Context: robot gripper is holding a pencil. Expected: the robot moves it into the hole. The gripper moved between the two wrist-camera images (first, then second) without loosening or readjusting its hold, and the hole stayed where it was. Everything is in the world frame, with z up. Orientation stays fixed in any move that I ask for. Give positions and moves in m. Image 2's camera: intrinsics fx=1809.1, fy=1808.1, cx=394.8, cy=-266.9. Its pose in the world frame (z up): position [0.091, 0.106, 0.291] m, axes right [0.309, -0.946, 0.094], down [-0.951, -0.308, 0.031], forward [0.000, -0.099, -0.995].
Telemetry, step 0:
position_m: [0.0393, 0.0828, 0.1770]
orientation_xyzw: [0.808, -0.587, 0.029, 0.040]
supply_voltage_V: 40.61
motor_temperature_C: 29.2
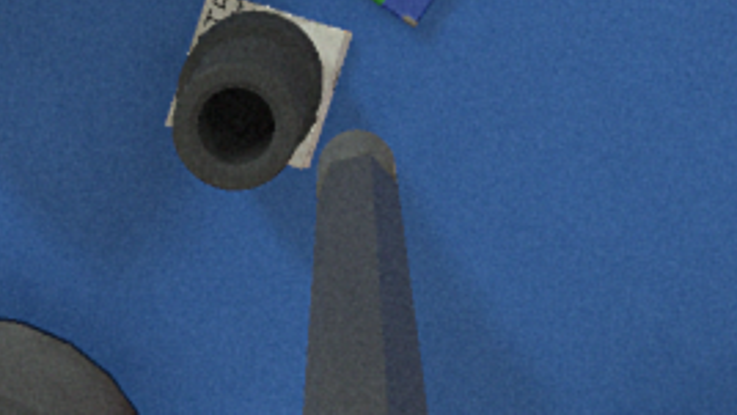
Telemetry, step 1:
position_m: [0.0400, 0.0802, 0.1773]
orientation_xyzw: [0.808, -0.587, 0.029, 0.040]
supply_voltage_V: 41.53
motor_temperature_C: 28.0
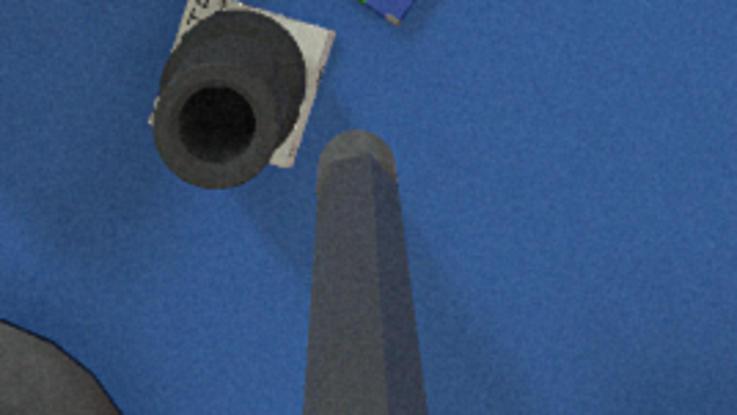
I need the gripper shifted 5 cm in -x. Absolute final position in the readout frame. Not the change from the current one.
[-0.0100, 0.0802, 0.1773]
